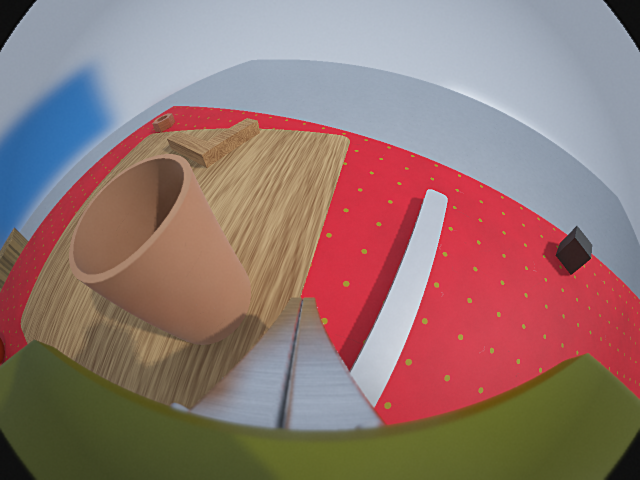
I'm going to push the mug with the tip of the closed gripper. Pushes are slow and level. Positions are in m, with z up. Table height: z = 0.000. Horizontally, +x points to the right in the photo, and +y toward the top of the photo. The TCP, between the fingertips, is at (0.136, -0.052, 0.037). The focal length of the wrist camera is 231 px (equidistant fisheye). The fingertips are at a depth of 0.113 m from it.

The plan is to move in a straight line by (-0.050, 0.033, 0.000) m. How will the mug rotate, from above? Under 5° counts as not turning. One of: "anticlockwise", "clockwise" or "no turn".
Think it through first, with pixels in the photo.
The push goes from (303, 307) to (224, 252).
In the photo, it goes mostly left.
The center of mass is at (169, 264). Projected to the push's height, it's at (174, 269).
The push's line passes above the center of mass.
Pushing left, above the center of mass, turns it counterclockwise.
Answer: anticlockwise
